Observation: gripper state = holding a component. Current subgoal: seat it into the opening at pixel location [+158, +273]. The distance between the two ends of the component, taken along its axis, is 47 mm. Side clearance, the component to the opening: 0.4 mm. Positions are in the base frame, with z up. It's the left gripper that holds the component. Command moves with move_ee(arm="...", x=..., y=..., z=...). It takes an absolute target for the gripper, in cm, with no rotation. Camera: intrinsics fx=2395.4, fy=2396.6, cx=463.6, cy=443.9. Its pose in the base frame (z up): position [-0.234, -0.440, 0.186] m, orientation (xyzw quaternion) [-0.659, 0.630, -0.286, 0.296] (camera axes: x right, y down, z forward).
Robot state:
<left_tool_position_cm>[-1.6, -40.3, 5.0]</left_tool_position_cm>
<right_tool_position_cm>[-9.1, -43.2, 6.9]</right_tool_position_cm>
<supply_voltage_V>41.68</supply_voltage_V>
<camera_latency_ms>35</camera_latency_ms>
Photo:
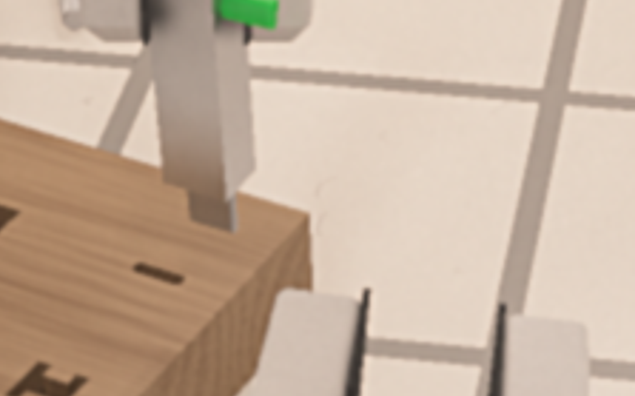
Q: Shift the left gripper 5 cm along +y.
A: move_ee(arm="left", x=-1.6, y=-35.3, z=5.0)

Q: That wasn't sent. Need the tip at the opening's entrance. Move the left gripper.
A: move_ee(arm="left", x=-1.2, y=-39.5, z=4.0)
